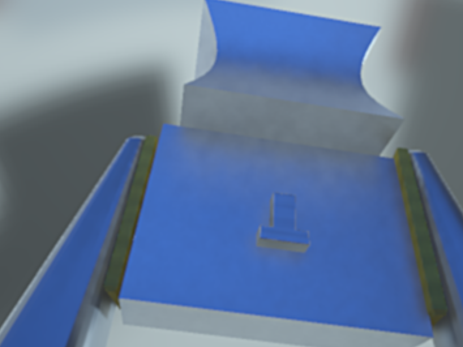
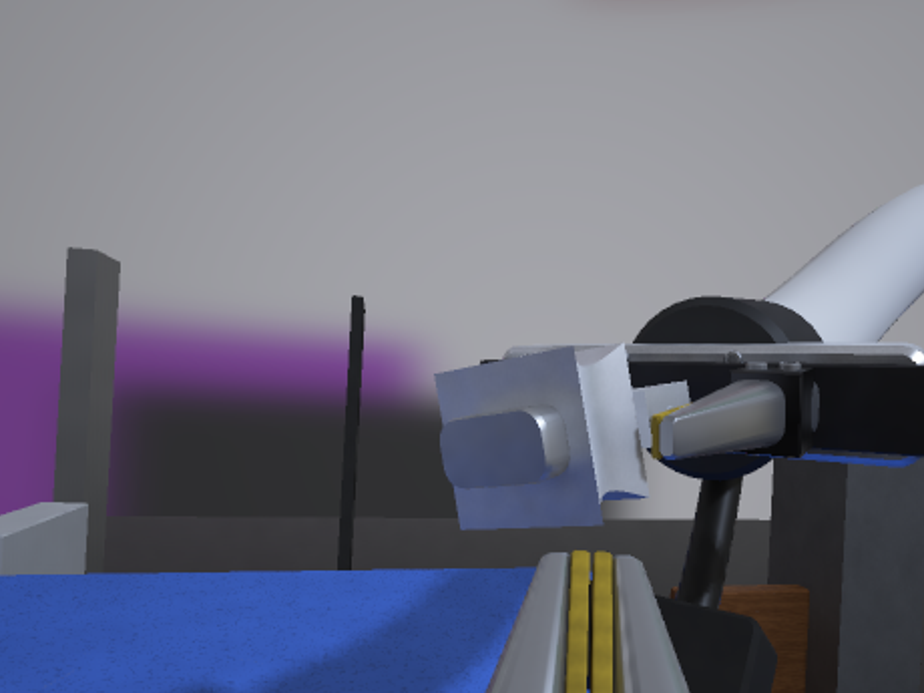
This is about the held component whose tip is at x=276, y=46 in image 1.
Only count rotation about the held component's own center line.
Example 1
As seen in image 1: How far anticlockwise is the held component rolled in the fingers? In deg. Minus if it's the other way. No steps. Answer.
-9.9

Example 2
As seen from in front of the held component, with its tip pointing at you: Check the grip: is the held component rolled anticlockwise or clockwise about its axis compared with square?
anticlockwise

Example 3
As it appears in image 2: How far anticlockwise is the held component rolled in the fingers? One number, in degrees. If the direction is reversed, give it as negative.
9.9

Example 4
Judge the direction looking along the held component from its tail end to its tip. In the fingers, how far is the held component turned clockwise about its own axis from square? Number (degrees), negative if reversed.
9.9
